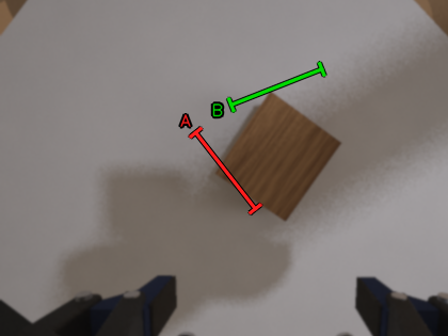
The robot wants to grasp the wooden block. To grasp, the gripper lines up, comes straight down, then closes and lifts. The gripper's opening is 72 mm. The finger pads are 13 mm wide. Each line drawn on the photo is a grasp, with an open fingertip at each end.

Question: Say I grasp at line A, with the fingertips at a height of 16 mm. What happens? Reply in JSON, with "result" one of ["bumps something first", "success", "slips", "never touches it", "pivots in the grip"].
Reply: {"result": "bumps something first"}
